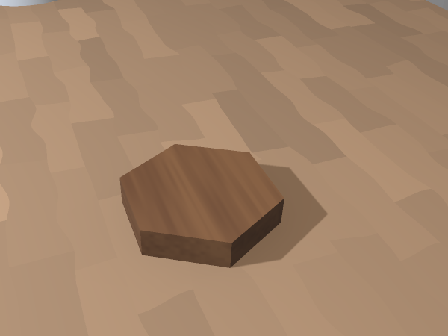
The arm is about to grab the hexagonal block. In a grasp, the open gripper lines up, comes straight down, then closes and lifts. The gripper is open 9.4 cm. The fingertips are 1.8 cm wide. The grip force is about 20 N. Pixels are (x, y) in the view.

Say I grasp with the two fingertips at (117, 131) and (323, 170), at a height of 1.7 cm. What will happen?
The fingers miss it, and close on air.
